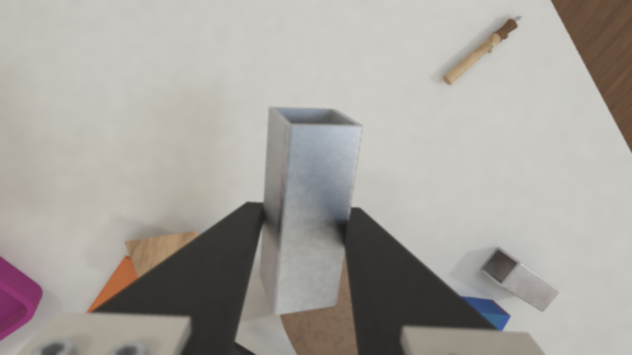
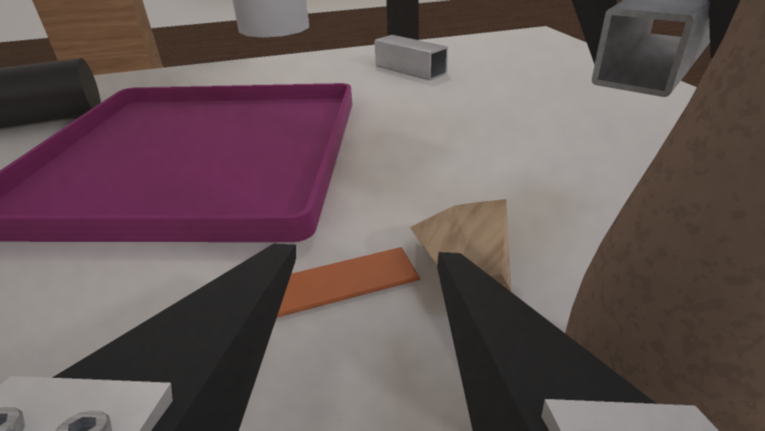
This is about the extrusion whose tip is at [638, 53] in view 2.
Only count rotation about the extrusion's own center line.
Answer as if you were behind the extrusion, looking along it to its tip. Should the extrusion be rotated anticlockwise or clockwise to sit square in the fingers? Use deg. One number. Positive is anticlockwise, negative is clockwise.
-18.7
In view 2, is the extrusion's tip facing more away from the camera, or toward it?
toward
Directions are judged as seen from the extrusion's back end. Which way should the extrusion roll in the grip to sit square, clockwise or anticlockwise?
clockwise
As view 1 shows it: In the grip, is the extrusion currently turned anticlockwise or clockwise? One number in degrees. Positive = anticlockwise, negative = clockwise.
+18.7
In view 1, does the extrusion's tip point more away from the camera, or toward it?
away
